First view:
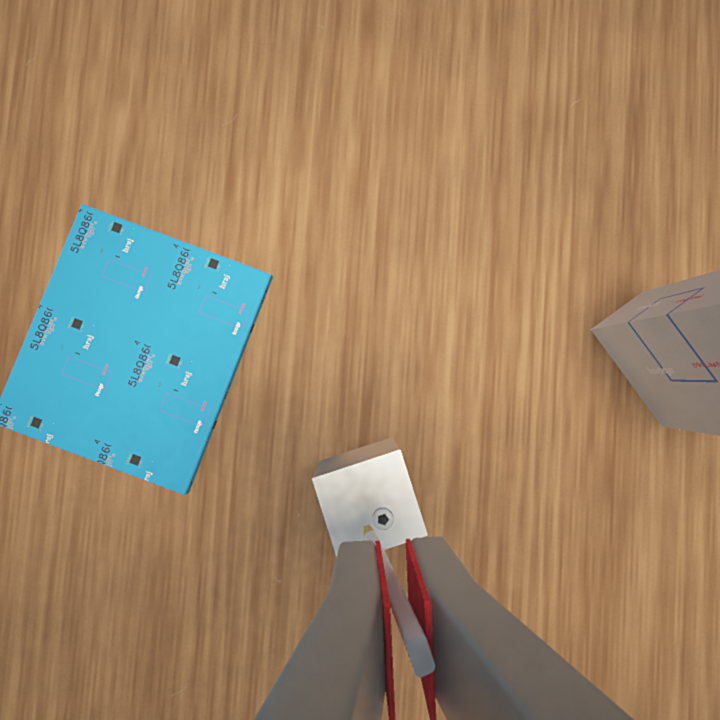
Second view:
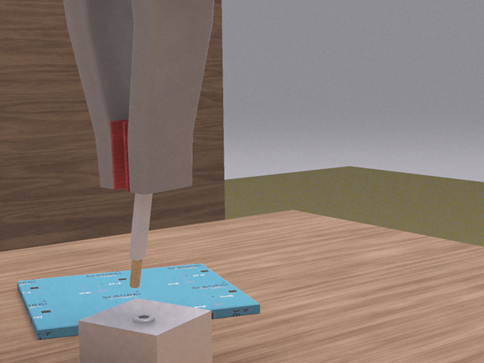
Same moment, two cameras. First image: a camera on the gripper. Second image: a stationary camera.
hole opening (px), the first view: [383, 519]
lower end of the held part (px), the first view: [367, 529]
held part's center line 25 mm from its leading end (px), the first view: [379, 557]
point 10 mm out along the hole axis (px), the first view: [385, 529]
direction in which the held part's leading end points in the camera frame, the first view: [-0.12, 0.12, 0.99]
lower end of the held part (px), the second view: [134, 286]
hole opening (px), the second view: [143, 316]
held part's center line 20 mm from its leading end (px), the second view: [139, 238]
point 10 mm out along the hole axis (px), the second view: [143, 292]
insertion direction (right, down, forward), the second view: [0.01, 0.99, 0.13]
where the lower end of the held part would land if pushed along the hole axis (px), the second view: [135, 313]
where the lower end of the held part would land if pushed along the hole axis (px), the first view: [366, 518]
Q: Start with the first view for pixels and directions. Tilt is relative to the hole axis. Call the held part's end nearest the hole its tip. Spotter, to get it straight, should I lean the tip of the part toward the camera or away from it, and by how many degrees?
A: Toward the camera, 4°
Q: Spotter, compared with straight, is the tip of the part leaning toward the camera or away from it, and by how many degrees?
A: Away from the camera, 4°
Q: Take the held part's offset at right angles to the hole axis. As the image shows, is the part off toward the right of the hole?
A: No
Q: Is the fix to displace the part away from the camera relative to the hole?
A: Yes
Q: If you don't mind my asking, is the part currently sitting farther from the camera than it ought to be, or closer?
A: closer
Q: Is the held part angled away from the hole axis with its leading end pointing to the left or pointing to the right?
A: left
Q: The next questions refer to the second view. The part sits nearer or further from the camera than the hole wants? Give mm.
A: Further, 5.9 mm.
